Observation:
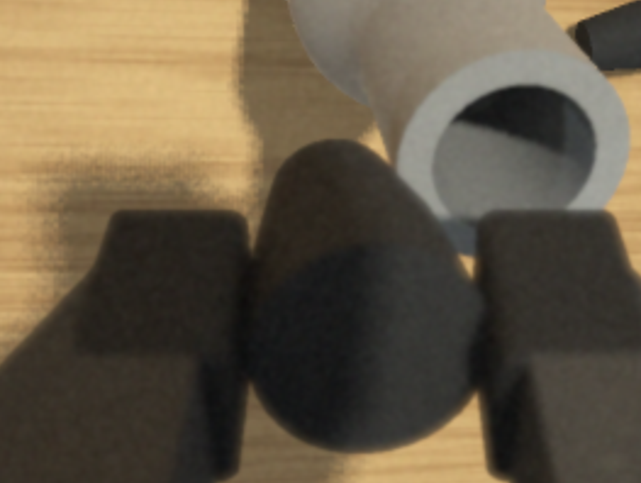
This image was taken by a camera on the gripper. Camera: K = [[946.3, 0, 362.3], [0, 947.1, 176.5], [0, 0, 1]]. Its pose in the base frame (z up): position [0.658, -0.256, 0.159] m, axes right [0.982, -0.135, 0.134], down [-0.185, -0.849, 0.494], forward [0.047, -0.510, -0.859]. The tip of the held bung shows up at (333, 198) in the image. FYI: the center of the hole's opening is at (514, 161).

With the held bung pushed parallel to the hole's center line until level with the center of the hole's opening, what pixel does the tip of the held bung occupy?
(331, 185)

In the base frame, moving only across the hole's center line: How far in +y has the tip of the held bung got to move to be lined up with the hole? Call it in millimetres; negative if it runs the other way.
-1

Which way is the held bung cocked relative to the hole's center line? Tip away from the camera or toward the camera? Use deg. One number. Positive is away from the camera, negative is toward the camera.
6.9

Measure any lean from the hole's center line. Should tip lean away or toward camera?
toward

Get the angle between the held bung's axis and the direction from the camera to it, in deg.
24.6°

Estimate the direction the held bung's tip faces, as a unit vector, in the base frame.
[-0.01, -0.12, -0.99]

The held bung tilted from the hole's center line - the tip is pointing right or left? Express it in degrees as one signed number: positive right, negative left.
-2.2

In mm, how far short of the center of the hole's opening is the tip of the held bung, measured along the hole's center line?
2 mm

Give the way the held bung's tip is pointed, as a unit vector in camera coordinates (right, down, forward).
[-0.13, -0.38, 0.92]

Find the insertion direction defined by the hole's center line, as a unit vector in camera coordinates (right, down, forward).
[-0.13, -0.49, 0.86]

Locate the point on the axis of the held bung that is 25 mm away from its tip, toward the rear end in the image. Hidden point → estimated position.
(369, 342)

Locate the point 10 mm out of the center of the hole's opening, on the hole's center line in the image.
(545, 215)

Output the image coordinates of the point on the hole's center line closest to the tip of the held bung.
(521, 173)

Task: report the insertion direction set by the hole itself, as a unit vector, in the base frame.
[0.00, 0.00, -1.00]

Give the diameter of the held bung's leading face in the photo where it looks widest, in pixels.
127 px

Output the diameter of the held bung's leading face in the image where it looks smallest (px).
115 px

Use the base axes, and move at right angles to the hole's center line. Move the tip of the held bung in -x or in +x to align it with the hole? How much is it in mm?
+x, 18 mm

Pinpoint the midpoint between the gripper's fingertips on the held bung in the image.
(362, 270)
